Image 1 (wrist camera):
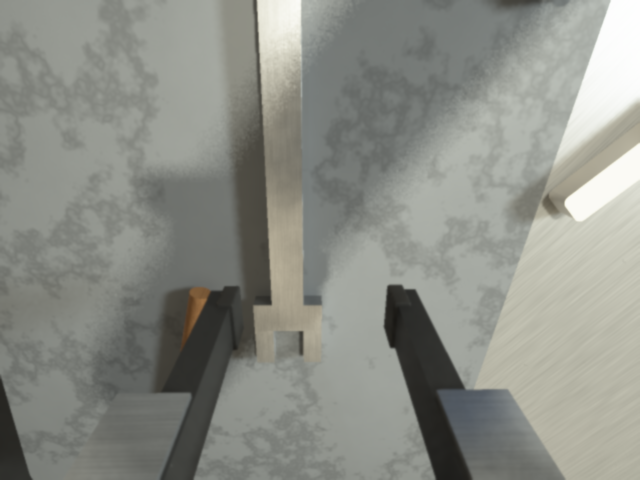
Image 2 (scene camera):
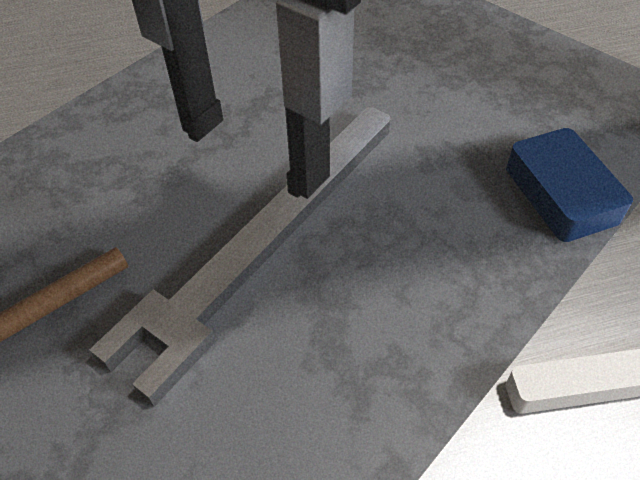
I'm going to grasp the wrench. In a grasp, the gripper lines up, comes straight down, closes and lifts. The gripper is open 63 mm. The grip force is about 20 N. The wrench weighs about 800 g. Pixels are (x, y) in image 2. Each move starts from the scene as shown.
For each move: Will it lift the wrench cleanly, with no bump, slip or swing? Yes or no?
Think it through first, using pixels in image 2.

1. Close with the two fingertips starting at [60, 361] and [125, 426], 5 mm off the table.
Way in: clear.
Between the pads: nothing. They close 5 mm to the side of it.
Answer: No

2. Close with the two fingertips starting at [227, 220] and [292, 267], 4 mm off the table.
Way in: clear.
The fingers overlap it by 9 mm from their tips.
Width at the pads: 24 mm
Once gripped, the pads press on it head-on.
Weight: about 800 g
Center of mass: [258, 240], 1 mm horizontally from the middle of where it's gripped
The pads can hold that.
Answer: Yes

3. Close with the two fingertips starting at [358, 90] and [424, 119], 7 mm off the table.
Way in: clear.
Between the pads: nothing. They close 8 mm to the side of it.
Answer: No

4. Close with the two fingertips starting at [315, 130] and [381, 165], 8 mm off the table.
Way in: clear.
The fingers overlap it by 6 mm from their tips.
Width at the pads: 23 mm
Once gripped, the pads press on it head-on.
Weight: about 800 g
Center of mass: [258, 240], 109 mm horizontally from the middle of where it's gripped
That's more twist than the pads can resist.
Answer: No

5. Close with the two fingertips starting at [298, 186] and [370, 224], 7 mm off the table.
Way in: a finger hits the wrench at [303, 169].
Answer: No

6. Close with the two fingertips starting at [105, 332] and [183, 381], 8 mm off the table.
Way in: clear.
The fingers overlap it by 6 mm from their tips.
Width at the pads: 52 mm
Once gripped, the pads press on it about 5° from head-on.
Weight: about 800 g
Center of mass: [258, 240], 109 mm horizontally from the middle of where it's gripped
That's more twist than the pads can resist.
Answer: No
